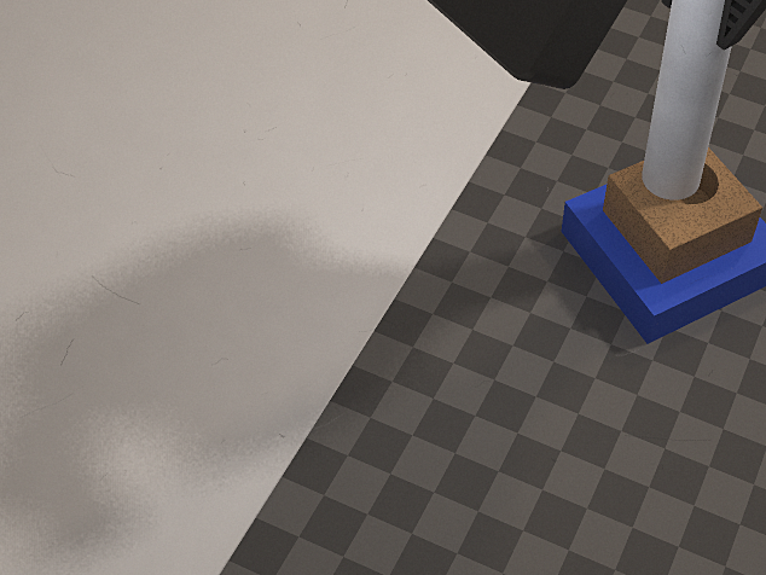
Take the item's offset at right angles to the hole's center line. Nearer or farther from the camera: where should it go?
farther

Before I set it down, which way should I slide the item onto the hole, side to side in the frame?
Right
